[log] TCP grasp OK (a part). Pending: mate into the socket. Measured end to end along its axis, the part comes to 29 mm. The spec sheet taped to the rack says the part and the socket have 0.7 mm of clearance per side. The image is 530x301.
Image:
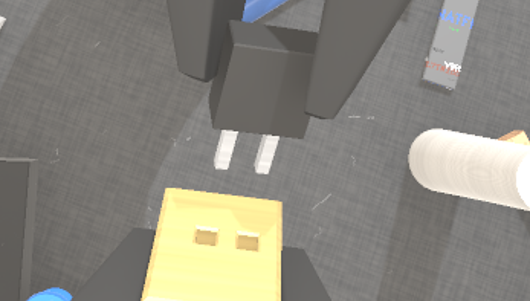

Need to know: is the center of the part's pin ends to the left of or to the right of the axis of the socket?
right
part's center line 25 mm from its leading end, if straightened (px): (255, 54)
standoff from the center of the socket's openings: 12.0 mm
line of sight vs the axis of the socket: 47°
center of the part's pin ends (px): (241, 167)
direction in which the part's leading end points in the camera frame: [-0.21, 0.89, 0.41]

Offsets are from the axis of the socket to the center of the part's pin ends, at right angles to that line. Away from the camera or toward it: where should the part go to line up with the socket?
Toward it
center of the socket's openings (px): (227, 238)

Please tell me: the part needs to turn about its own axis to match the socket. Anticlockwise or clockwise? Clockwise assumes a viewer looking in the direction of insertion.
clockwise

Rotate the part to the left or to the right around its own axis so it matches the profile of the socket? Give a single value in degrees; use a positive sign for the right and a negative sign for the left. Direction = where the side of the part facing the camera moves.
-11

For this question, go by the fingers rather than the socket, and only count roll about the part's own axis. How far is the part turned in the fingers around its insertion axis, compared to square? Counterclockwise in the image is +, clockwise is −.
30°

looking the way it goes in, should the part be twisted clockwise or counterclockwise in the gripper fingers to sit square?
clockwise
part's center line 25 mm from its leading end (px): (272, 56)

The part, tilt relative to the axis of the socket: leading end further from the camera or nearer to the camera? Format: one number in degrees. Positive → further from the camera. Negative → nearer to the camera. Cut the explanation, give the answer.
-1

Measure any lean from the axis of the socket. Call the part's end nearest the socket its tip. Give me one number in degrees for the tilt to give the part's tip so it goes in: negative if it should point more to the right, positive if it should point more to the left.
-7°

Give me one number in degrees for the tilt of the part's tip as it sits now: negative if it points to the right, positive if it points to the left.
+7°
